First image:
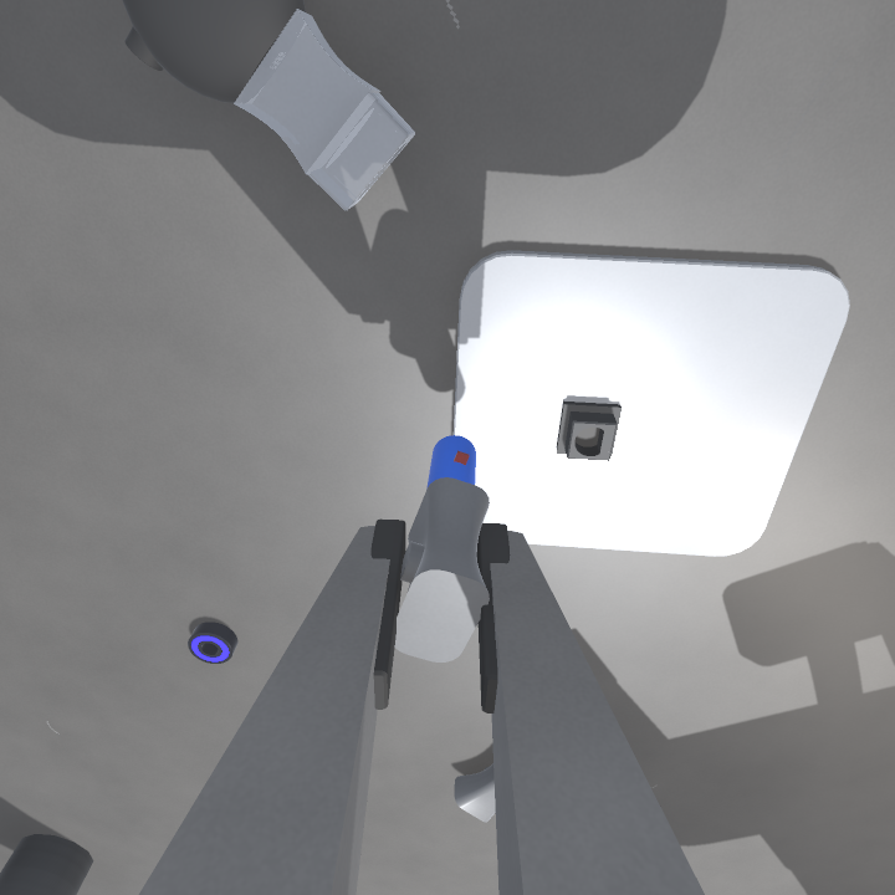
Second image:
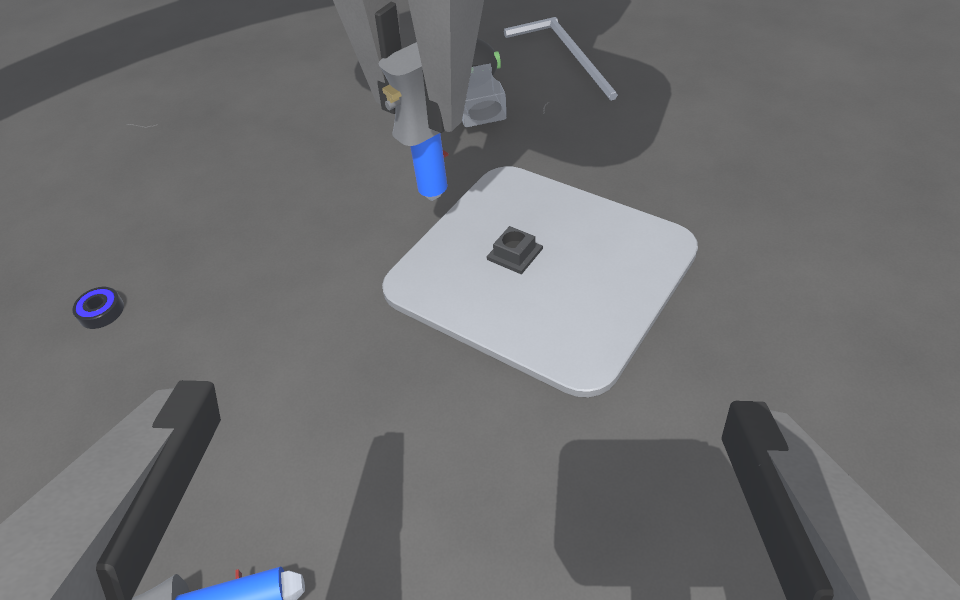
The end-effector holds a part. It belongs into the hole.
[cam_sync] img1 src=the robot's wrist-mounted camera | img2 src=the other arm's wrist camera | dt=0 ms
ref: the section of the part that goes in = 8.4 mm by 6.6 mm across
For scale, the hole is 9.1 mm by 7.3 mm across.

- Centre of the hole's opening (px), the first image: [591, 441]
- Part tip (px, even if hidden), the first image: [455, 445]
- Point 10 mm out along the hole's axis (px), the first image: [597, 461]
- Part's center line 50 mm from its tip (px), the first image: [442, 577]
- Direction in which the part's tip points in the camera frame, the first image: [0.06, -0.51, 0.86]
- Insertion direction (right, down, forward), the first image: [0.06, -0.50, 0.86]
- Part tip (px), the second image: [434, 197]
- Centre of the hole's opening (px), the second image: [514, 239]
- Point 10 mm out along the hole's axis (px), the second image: [513, 219]
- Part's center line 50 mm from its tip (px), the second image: [416, 85]
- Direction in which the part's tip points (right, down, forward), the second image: [0.07, 0.66, 0.75]
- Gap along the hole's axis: 6 mm
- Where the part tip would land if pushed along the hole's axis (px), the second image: [435, 208]
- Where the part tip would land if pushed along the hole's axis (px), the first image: [456, 434]
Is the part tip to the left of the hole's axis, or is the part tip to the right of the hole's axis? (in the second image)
Left
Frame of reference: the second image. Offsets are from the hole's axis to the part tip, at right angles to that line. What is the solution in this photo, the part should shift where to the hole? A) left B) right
B
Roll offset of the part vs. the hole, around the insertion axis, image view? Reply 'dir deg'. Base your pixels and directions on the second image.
cw 17.3
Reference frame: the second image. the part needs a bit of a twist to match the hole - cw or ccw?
ccw
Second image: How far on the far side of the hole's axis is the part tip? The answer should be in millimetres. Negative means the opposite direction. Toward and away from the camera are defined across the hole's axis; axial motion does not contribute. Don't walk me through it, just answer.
22
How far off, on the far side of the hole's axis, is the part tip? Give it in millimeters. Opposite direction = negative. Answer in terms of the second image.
22
